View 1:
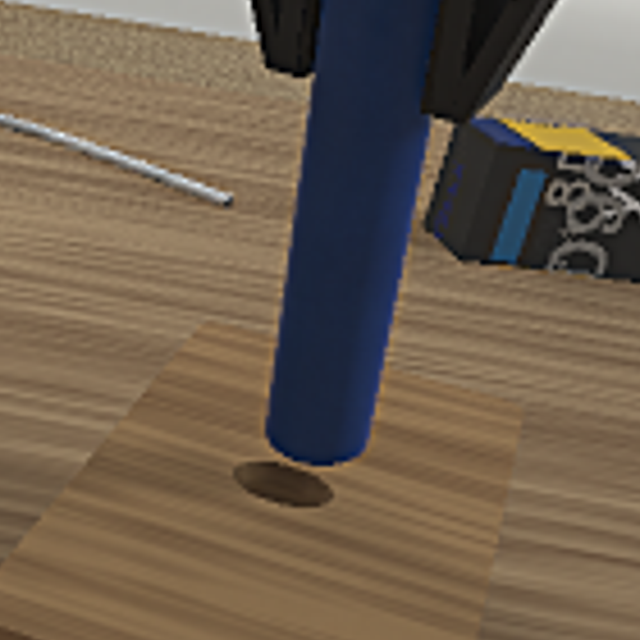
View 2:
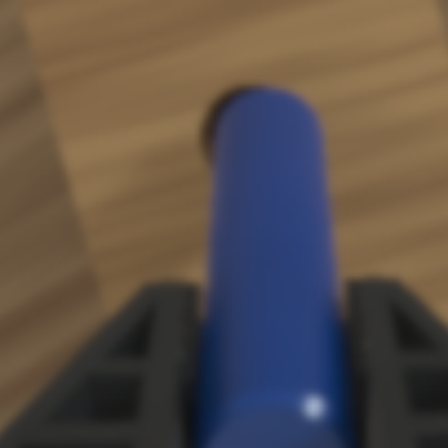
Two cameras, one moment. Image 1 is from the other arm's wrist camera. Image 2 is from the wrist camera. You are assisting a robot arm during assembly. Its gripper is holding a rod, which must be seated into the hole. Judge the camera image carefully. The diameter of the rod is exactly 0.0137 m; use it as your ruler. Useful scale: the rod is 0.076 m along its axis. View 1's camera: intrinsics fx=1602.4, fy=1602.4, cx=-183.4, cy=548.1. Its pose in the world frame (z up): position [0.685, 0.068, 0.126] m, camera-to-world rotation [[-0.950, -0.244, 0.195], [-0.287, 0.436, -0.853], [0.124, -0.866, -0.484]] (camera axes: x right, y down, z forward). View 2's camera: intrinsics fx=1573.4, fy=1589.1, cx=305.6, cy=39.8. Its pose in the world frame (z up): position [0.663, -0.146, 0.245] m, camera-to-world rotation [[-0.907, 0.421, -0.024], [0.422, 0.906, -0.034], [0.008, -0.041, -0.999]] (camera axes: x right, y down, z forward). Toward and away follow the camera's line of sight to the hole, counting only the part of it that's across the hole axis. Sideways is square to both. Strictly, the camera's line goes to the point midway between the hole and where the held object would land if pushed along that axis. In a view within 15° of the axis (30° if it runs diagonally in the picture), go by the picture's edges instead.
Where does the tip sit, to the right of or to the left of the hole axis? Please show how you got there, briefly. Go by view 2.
Tip at (269, 136), hole at (251, 136)
Gap along the axis ≈ 8.2 mm
Pushed straight in, it lands at (270, 134)
Its miss has a component of 18.9 px right
Scale that way ≈ 7.46 px/mm
Offset = 18.9 / 7.46 = 2.5 mm
So: right

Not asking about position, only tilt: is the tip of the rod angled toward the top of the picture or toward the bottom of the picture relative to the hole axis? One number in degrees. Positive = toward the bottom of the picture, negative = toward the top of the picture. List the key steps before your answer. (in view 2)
Tip at (269, 136)
50 mm back along its center line: (272, 318)
If it were straight, that would be at (261, 145)
The difference has a component of 175.3 px toward the bottom of the picture
At about 10.36 px/mm, that's 175.3 / 10.36 = 16.9 mm
Its back end leans asin(16.9 / 50) = 20° that way, so its tip points toward the top of the picture
So: -20
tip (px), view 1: (315, 437)
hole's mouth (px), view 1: (282, 483)
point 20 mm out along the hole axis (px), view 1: (322, 350)
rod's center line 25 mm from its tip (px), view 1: (341, 286)
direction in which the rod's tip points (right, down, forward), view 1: [0.09, 0.71, 0.70]
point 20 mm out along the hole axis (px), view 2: (247, 139)
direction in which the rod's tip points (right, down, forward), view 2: [-0.03, -0.30, 0.95]
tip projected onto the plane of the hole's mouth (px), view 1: (299, 490)

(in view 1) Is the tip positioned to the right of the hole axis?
yes

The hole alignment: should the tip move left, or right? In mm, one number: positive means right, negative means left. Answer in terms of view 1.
-2.5

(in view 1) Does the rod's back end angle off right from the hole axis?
no

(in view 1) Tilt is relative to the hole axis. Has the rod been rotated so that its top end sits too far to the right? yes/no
no
